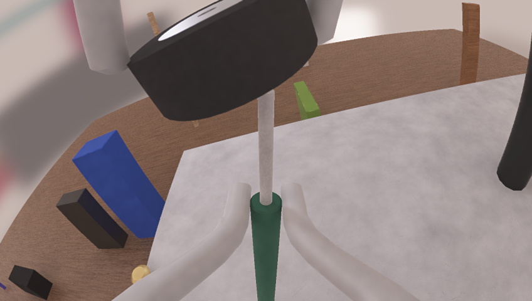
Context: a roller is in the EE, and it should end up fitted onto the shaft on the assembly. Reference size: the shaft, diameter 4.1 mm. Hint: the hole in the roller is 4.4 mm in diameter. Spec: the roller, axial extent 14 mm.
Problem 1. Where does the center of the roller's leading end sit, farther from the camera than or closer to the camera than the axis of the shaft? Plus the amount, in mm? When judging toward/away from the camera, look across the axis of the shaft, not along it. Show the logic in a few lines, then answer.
Leading end at (234, 66), shaft at (266, 90)
Gap along the axis ≈ 7.2 mm
Pushed straight on, it lands at (236, 96)
Its miss has a component of 4.3 px closer to the camera
Scale that way ≈ 1.47 px/mm
Offset = 4.3 / 1.47 = 2.9 mm
So: 2.9 mm closer
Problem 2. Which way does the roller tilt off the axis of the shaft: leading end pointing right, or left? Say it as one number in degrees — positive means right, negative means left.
22
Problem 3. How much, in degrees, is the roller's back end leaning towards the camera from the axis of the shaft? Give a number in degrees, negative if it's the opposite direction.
9
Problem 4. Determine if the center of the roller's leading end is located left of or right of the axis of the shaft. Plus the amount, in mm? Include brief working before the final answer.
Leading end at (234, 66), shaft at (266, 90)
Gap along the axis ≈ 7.2 mm
Pushed straight on, it lands at (236, 96)
Its miss has a component of 29.7 px left
Scale that way ≈ 4.21 px/mm
Offset = 29.7 / 4.21 = 7.1 mm
So: 7.1 mm left
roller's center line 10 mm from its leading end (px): (214, 27)
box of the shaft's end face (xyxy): [257, 88, 274, 93]
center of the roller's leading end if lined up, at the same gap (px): (266, 62)
